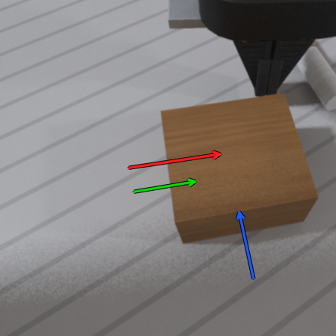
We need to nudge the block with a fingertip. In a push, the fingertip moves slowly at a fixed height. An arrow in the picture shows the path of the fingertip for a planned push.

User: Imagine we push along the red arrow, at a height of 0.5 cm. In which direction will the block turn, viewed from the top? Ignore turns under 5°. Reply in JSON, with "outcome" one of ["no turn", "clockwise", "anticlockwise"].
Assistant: {"outcome": "clockwise"}
